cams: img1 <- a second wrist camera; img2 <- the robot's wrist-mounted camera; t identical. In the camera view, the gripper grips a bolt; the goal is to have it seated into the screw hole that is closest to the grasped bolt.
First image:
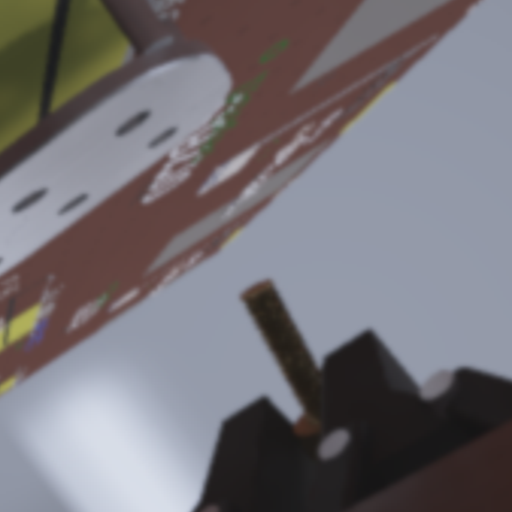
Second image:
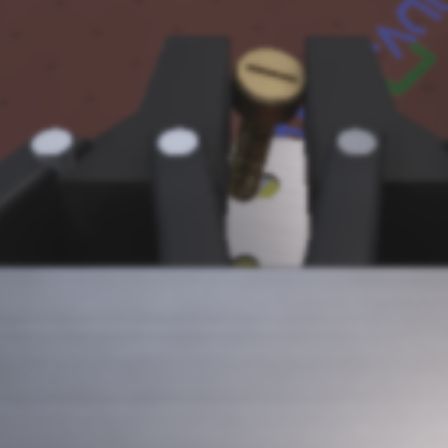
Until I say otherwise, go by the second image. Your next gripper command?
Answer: Tilt the bolt's rear end 11° left and 9° toward the camera, pivoting on its leading end. Move the bolt 2.6 mm toward the camera. Then slide it straight in.
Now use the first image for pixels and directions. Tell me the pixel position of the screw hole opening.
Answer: (133, 123)
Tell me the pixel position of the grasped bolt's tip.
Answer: (255, 288)
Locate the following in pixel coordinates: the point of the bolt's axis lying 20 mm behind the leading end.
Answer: (314, 395)
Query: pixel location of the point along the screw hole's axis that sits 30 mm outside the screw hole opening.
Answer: (253, 296)
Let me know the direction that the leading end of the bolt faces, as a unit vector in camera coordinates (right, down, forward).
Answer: [-0.44, -0.82, -0.36]
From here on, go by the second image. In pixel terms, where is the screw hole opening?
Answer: (244, 268)
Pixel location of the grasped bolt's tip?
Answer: (241, 189)
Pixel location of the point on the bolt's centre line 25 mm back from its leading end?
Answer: (266, 93)
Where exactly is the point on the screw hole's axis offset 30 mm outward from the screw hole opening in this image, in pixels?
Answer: (241, 200)
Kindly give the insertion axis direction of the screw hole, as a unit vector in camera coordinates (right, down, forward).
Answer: [0.00, 0.60, 0.80]
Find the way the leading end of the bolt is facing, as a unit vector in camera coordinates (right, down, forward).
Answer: [-0.17, 0.71, 0.68]
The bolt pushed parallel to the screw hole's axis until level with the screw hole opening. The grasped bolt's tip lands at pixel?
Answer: (245, 256)
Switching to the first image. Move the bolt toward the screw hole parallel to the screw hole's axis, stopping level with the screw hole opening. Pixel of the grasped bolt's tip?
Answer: (140, 123)
